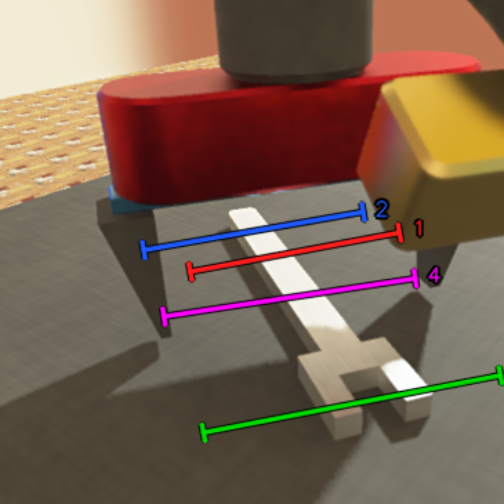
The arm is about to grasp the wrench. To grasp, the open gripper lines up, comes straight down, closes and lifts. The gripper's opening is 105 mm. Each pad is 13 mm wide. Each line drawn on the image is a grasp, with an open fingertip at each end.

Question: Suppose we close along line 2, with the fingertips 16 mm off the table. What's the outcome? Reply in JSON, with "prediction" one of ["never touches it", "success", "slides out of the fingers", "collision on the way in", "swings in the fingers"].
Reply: {"prediction": "never touches it"}
